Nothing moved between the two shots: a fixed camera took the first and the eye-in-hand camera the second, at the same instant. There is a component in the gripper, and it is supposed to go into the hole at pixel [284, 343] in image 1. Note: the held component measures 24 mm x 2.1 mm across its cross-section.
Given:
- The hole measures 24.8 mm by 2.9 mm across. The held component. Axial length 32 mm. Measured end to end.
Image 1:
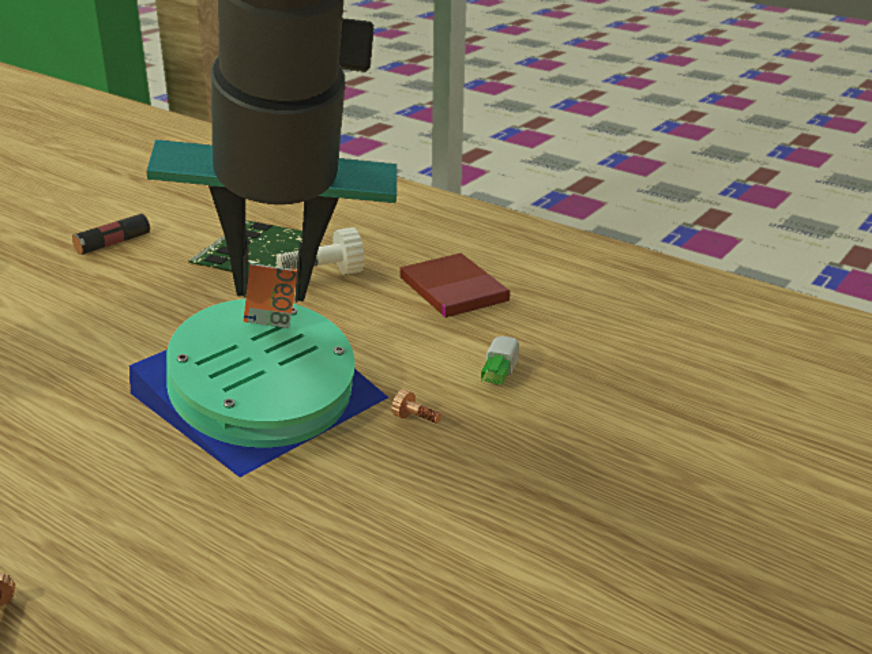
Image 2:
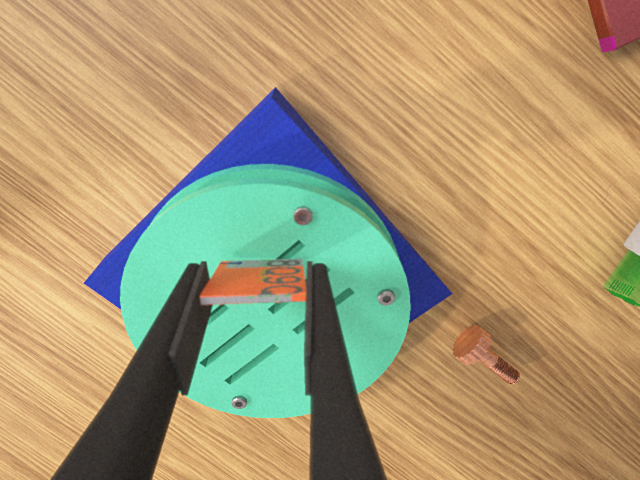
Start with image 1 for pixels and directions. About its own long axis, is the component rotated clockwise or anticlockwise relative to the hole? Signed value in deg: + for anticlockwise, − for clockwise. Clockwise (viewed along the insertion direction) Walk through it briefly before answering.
Across its leading end, its midline runs from (243, 321) to (289, 327)
Matched to the hole, that would run from (247, 328) to (284, 320)
So it's rolled about 42° clockwise
Final answer: -42
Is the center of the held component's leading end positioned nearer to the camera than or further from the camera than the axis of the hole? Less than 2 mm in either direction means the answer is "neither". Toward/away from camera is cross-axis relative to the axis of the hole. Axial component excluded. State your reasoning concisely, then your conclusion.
Image 1: leading end at (266, 324), hole at (284, 343)
Image 2: leading end at (262, 262), hole at (298, 290)
Let g be the gap along the axis, d the offset away from image 1's camera, and s the offset to the right in image 1
s ≈ -10.1 mm
In image 1 it looks 8.8 mm out along the axis: 0.76 g + 0.65 d + 0.01 s = 8.8
In image 2 it looks -7.7 mm out along the axis: 0.56 g - 0.82 d - 0.07 s = -7.7
Solving: g = 1.9 mm, d = 11.5 mm
Final answer: Further
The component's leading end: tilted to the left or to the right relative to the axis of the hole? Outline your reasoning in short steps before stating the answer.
Leading end at (266, 324)
30 mm back along its center line: (273, 271)
If it were straight, that would be at (269, 278)
The difference has a component of 3.1 px to the right
At about 2.01 px/mm, that's 3.1 / 2.01 = 1.5 mm
Its back end leans asin(1.5 / 30) = 3° that way, so its leading end points to the left
Final answer: Left
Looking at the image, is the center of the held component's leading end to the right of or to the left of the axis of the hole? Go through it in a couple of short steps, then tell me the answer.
Leading end at (266, 324), hole at (284, 343)
Gap along the axis ≈ 1.9 mm
Pushed straight in, it lands at (266, 327)
Its miss has a component of 19.9 px to the left
Scale that way ≈ 1.96 px/mm
Offset = 19.9 / 1.96 = 10.2 mm
Final answer: Left
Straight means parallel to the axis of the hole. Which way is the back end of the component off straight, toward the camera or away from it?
Away from the camera, by 16°.
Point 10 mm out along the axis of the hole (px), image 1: (286, 328)
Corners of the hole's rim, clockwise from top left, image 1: (263, 350), (302, 333), (305, 336), (267, 353)
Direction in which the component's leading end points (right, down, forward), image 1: [-0.18, 0.91, 0.38]
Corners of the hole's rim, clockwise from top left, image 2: (267, 309), (324, 264), (331, 270), (273, 314)
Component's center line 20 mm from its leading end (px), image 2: (257, 283)
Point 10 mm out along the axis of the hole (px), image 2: (297, 309)
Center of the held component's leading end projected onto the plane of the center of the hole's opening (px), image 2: (262, 259)
